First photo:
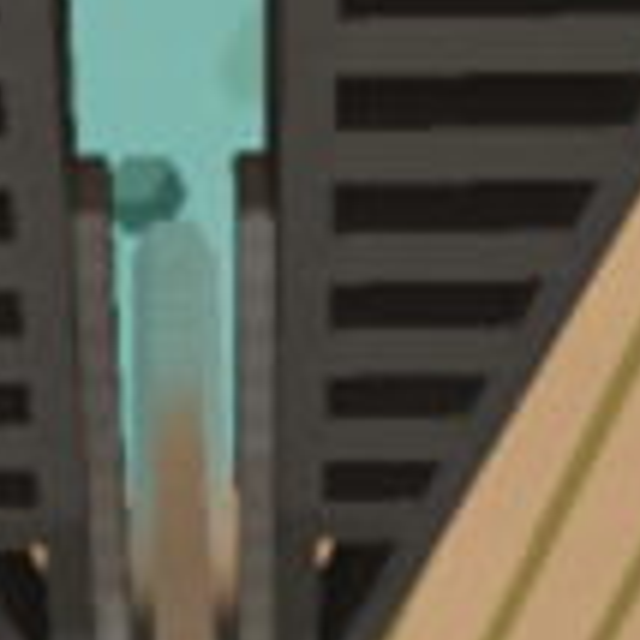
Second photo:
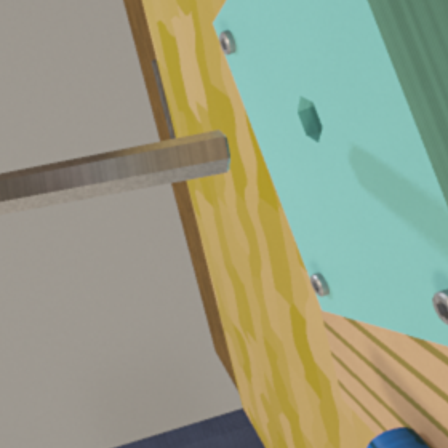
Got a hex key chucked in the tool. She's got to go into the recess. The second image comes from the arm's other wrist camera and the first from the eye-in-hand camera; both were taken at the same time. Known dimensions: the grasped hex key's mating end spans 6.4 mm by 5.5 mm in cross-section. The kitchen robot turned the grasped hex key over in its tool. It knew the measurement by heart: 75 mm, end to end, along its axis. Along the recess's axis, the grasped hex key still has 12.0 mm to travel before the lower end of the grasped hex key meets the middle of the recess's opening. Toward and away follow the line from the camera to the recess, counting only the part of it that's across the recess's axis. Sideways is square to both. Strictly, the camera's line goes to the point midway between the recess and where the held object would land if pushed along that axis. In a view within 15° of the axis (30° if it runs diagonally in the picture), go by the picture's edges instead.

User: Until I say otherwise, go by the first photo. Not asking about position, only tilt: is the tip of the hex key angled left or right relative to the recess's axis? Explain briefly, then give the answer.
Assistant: Tip at x=174, y=254
50 mm back along its center line: x=183, y=605
If it were straight, that would be at x=336, y=579
The difference has a component of 147.7 px left
At about 17.33 px/mm, that's 147.7 / 17.33 = 8.5 mm
Its back end leans asin(8.5 / 50) = 10° that way, so its tip points right
Final answer: right
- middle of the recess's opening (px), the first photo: x=145, y=196
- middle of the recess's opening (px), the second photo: x=309, y=119
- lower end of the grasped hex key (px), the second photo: x=225, y=150
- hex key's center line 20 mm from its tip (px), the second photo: x=87, y=177
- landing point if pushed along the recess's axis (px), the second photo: x=309, y=119
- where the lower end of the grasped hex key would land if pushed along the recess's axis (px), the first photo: x=145, y=197
